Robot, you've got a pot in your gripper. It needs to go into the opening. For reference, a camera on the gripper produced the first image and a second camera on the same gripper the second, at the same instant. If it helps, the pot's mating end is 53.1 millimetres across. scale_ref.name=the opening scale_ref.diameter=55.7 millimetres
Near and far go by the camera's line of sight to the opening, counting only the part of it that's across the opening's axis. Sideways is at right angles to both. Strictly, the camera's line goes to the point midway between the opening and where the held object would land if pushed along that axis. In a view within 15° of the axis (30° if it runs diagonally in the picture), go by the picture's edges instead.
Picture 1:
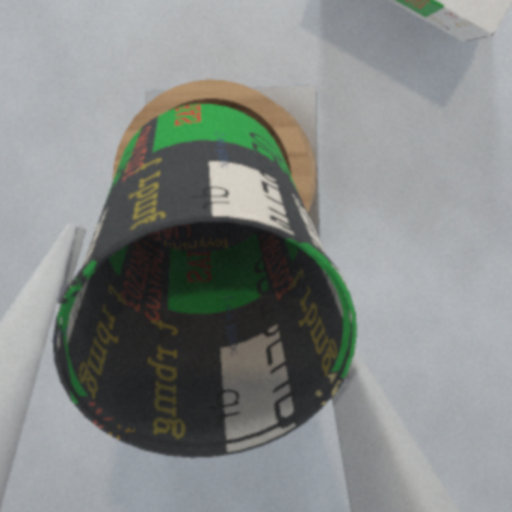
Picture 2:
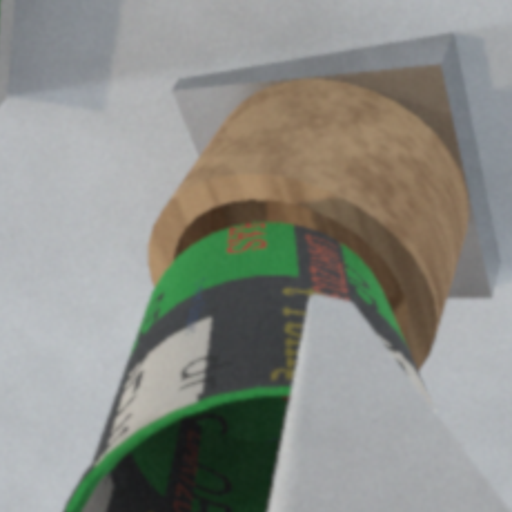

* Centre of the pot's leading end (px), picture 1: (202, 182)
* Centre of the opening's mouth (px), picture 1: (209, 180)
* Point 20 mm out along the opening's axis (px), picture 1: (195, 183)
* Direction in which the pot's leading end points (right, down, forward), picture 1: [-0.10, -0.37, 0.93]
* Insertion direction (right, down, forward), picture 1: [0.13, 0.06, 0.99]
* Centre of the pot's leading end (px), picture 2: (268, 337)
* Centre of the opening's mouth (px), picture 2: (288, 299)
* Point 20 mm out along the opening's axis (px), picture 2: (257, 363)
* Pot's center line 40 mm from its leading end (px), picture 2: (272, 446)
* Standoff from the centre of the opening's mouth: 12.7 mm
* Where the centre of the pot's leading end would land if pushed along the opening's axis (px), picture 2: (287, 297)
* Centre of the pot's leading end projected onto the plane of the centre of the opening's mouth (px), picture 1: (210, 180)

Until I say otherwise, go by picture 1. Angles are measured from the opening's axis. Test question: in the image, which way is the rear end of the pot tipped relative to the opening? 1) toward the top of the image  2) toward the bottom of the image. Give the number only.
2

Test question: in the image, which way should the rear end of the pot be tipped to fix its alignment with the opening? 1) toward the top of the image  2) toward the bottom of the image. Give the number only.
1

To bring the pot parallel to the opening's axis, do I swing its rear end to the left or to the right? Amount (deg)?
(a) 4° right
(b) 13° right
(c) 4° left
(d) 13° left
d

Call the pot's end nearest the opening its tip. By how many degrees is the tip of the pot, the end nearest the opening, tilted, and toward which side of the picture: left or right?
13° to the left

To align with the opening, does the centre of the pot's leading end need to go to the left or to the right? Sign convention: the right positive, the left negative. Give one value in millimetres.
-0.4

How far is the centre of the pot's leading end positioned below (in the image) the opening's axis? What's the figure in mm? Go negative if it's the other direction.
-0.1
